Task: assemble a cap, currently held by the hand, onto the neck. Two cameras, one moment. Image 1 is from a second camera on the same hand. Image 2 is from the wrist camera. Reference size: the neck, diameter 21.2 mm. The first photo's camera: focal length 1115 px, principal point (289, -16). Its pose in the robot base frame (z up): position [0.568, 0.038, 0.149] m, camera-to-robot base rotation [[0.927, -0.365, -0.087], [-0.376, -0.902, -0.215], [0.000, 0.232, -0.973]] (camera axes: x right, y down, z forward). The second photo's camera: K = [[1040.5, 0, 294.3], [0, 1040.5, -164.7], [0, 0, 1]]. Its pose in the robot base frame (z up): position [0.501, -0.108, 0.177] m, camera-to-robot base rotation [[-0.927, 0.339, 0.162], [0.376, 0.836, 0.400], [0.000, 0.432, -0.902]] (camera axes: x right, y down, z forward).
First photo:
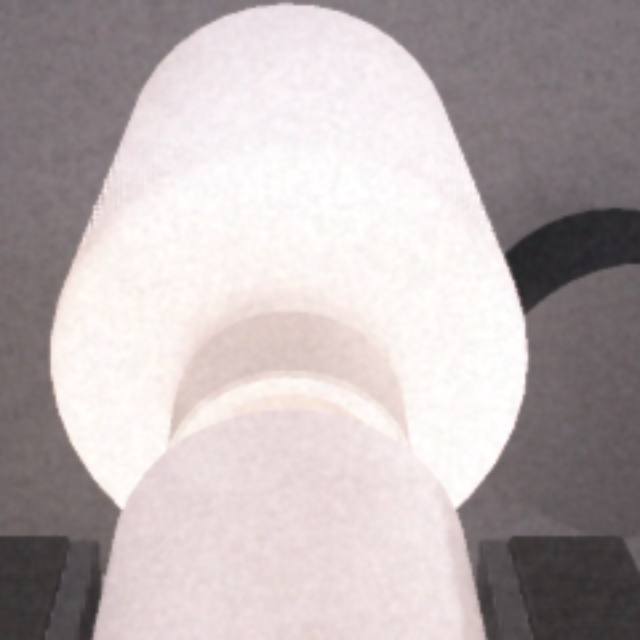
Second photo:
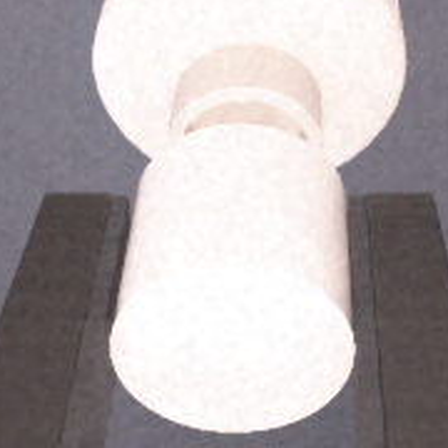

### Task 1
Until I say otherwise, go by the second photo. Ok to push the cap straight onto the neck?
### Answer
Yes. It's lined up and straight, so push it straight on.
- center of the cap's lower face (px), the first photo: (289, 562)
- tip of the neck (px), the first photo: (288, 486)
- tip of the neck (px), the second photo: (244, 151)
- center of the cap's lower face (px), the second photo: (241, 203)
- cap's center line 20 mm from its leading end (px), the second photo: (233, 340)
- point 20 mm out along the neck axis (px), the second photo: (237, 271)
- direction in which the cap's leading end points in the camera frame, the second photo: [0.00, -0.43, 0.90]
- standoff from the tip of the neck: 9.0 mm
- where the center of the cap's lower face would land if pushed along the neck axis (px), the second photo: (244, 153)
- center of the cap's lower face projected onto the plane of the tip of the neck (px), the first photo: (289, 482)

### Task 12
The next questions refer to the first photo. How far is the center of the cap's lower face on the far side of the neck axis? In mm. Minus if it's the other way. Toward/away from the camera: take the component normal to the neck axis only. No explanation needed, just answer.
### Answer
-0.4

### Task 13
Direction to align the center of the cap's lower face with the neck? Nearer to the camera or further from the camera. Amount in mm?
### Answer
further, 0.4 mm
